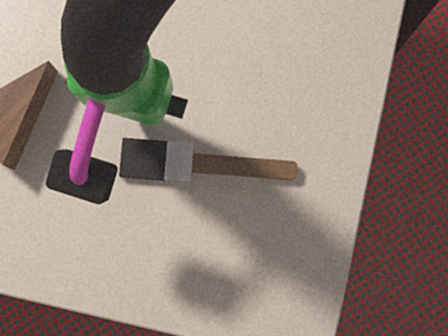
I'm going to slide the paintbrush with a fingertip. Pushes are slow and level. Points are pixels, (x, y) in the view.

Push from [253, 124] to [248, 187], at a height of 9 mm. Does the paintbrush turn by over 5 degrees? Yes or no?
Yes
